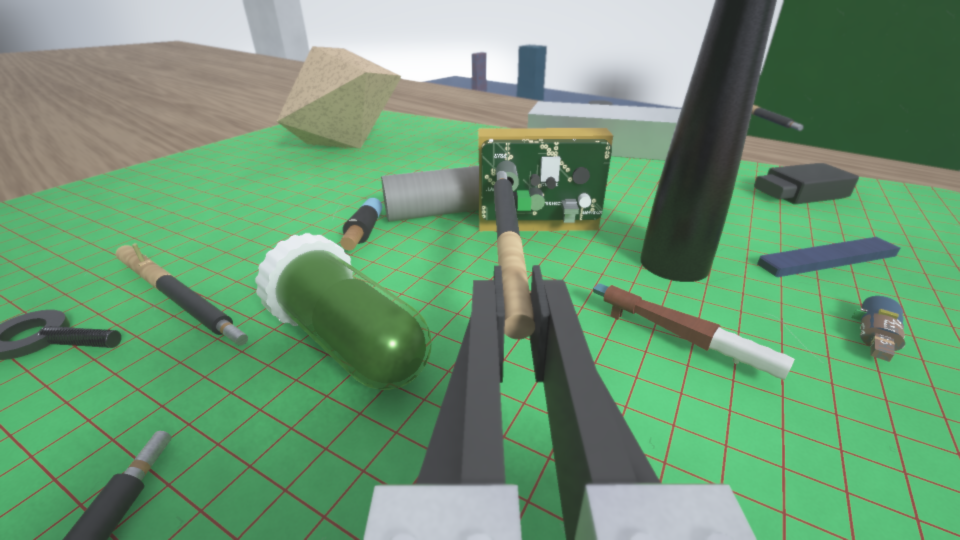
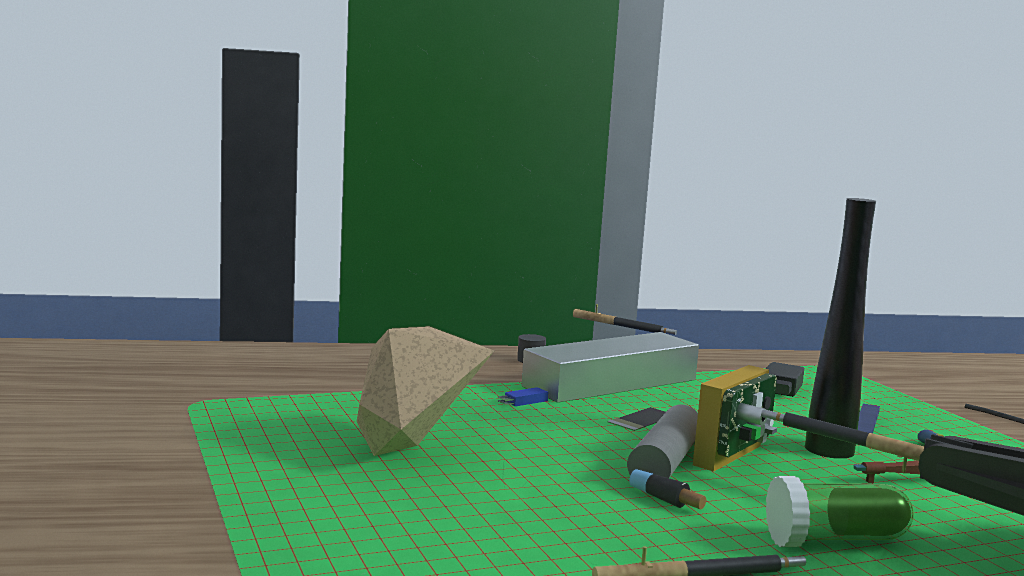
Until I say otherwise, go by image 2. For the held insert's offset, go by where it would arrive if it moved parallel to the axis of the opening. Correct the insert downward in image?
Yes
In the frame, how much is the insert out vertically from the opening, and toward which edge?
2 mm, toward the top edge
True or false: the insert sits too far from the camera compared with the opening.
False
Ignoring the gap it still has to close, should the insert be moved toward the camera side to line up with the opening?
No
